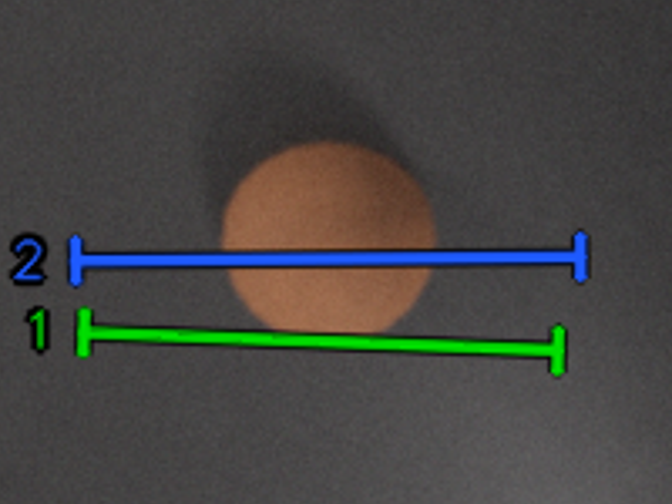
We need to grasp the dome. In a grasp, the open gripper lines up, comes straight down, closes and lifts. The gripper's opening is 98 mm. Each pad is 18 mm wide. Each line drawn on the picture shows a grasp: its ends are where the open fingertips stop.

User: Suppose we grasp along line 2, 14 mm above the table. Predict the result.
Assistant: It slips out of the fingers as they lift.
